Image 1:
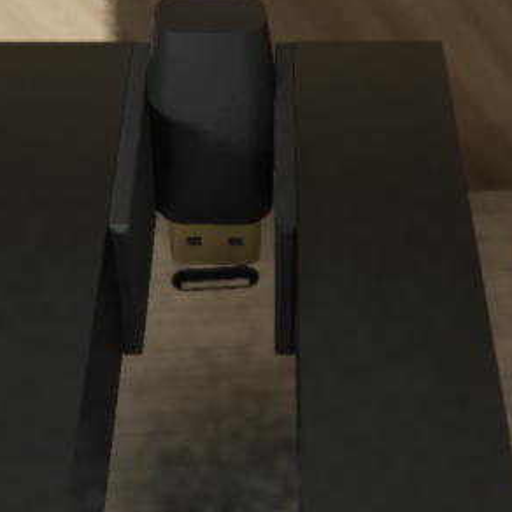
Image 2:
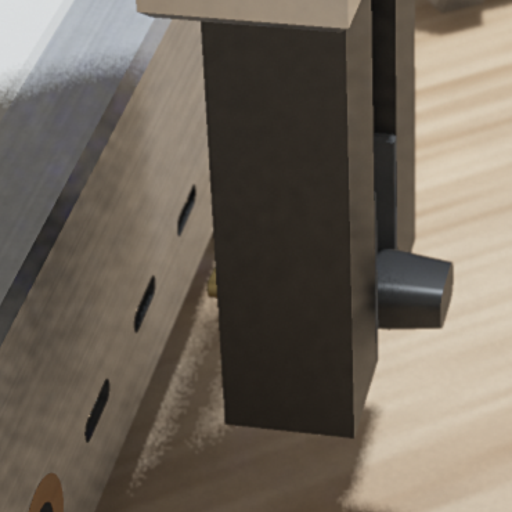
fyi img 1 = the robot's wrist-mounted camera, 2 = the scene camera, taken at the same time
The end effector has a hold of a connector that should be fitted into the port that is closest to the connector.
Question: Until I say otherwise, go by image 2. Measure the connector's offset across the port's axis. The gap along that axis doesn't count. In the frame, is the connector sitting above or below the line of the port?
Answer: Above
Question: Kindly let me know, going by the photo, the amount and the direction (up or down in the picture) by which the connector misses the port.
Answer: Up, 4.4 mm
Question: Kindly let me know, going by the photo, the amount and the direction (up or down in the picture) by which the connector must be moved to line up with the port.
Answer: Down, 4.4 mm
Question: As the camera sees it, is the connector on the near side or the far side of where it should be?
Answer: the near side
